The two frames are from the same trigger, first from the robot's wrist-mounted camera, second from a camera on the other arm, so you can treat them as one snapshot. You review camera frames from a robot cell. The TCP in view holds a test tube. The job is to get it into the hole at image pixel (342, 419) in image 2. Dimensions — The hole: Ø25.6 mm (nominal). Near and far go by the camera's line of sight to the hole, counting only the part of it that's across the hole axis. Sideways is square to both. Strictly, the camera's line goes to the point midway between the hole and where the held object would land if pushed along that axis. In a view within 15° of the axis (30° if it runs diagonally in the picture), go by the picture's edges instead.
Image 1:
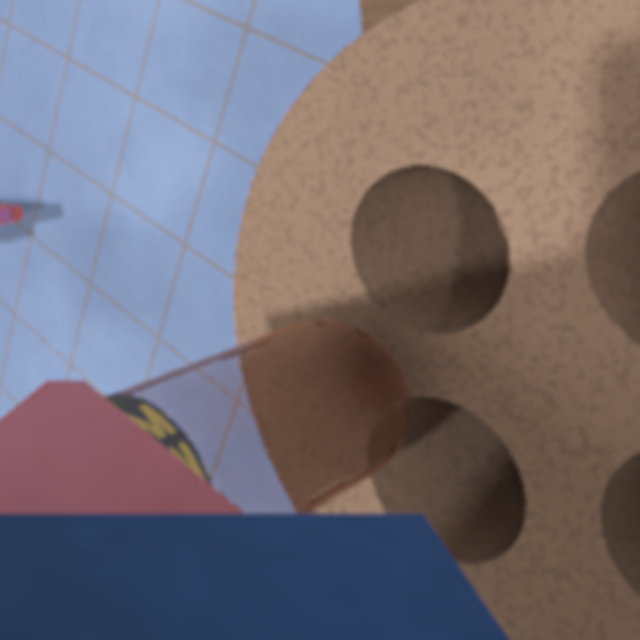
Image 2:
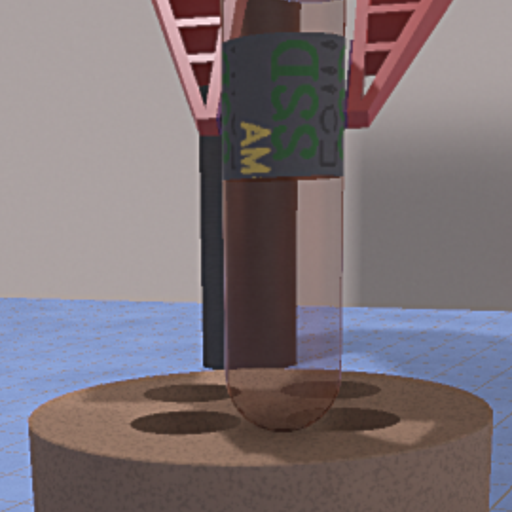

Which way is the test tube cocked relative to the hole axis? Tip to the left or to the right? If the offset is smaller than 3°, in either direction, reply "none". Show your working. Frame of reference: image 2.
Tip at [283, 430]
50 mm back along its center line: [282, 191]
If it were straight, that would be at [282, 191]
The difference has a component of 0.5 px to the right
At about 4.91 px/mm, that's 0.5 / 4.91 = 0.1 mm
Its rear end leans asin(0.1 / 50) = 0° that way
Answer: none
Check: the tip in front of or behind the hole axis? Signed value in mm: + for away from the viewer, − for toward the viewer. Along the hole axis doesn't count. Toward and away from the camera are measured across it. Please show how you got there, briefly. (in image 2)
Image 2: tip at [283, 430], hole at [342, 419]
Image 1: tip at [366, 380], hole at [441, 479]
Let g be the gap along the axis, d the offset away from image 2's camera, and s the offset to the right in image 2
s ≈ -12.9 mm
In image 2 it looks -2.5 mm out along the axis: 0.98 g + 0.21 d + 0.01 s = -2.5
In image 1 it looks 0.6 mm out along the axis: 0.6 g - 0.59 d + 0.54 s = 0.6
Solving: g = 0.3 mm, d = -12.5 mm
Answer: -12.5
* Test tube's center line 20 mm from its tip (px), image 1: [293, 416]
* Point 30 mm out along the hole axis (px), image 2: [343, 284]
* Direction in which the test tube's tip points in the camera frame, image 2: [0.03, 0.97, 0.24]
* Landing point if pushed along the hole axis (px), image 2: [283, 431]
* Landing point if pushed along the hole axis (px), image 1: [367, 379]
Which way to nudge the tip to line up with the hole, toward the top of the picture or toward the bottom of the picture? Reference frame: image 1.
Down
